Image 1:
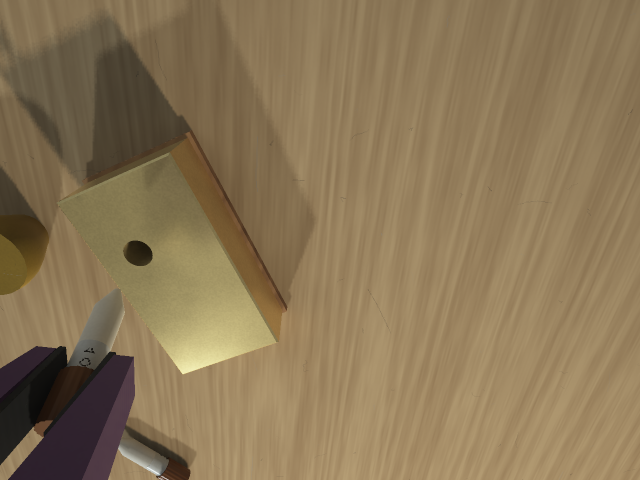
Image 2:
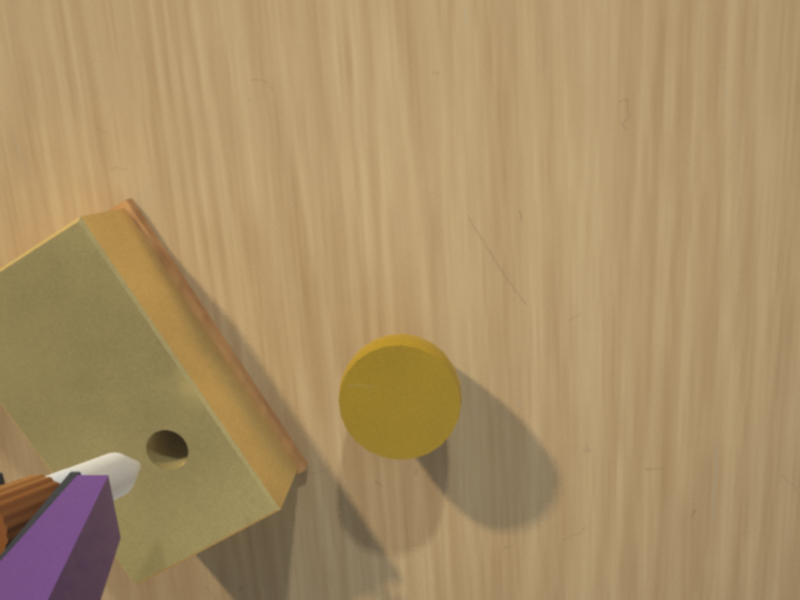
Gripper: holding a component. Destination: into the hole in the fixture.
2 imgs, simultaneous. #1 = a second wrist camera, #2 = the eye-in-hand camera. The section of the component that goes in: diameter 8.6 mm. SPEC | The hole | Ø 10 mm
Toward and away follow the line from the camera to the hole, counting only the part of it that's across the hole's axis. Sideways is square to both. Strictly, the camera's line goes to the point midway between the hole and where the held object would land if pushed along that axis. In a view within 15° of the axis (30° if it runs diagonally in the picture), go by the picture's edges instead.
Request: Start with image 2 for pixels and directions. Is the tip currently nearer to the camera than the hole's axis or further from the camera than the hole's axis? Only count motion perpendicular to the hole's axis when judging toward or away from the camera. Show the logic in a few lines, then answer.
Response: Image 2: tip at x=135, y=466, hole at x=167, y=450
Image 1: tip at x=117, y=290, hole at x=138, y=253
Let g be the gap along the axis, d the offset away from image 2's camera, and s the offset to the right in image 2
s ≈ -2.7 mm
In image 2 it looks 6.2 mm out along the axis: 0.55 g + 0.83 d + 0.01 s = 6.2
In image 1 it looks 12.7 mm out along the axis: 0.58 g - 0.81 d - 0.12 s = 12.7
Solving: g = 16.5 mm, d = -3.4 mm
=> nearer
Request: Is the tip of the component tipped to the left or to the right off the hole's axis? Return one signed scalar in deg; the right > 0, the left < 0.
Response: 13
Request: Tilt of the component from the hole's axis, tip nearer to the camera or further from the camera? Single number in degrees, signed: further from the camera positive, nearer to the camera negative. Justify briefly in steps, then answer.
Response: Tip at x=135, y=466
30 mm back along its center line: x=38, y=507
If it were straight, that would be at x=54, y=552
The difference has a component of 20.7 px nearer to the camera
At about 5.31 px/mm, that's 20.7 / 5.31 = 3.9 mm
Its back end leans asin(3.9 / 30) = 7° that way, so its tip points further from the camera
=> 7
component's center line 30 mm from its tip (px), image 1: x=81, y=377
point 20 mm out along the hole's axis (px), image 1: x=113, y=284
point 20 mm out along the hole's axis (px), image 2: x=128, y=493
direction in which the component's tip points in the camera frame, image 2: [0.13, 0.03, 0.99]
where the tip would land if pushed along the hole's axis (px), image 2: x=167, y=432
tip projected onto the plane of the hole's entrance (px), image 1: x=137, y=264
